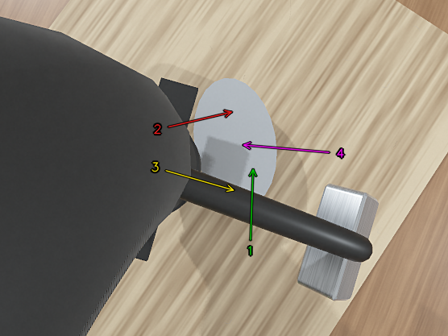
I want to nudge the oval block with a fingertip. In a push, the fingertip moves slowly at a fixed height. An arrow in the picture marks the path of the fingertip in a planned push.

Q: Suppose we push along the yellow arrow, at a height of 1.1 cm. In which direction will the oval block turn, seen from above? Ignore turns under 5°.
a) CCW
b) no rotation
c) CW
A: a
